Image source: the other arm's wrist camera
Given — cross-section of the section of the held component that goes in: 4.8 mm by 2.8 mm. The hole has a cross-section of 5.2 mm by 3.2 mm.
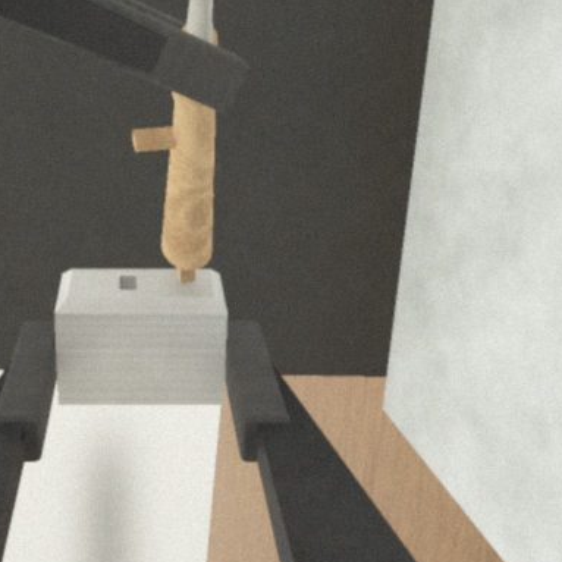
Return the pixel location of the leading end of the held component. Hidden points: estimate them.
[184, 275]
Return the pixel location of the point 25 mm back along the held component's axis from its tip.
[191, 164]
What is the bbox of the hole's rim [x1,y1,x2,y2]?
[119, 275, 137, 289]
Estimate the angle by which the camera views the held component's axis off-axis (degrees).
44
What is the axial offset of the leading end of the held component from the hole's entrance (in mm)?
1
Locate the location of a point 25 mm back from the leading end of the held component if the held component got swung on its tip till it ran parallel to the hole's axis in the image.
[187, 141]
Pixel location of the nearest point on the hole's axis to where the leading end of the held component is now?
[128, 278]
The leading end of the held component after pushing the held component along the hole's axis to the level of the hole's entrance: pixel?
[184, 279]
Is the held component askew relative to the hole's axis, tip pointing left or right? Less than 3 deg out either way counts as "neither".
neither
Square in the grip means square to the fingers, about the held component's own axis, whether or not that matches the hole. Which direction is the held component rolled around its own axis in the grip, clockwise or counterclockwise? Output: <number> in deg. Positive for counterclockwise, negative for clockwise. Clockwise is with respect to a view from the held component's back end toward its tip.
0
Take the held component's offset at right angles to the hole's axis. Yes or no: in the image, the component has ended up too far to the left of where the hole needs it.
No
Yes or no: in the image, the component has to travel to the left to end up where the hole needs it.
Yes
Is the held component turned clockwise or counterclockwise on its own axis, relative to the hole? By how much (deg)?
8 deg counterclockwise
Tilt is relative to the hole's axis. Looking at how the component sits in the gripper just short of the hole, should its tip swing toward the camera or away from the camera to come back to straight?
Its tip should swing 19° toward the camera.
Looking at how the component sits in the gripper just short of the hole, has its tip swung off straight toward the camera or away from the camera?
Its tip has swung 19° away from the camera.
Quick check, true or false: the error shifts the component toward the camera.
False
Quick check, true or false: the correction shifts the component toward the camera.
True
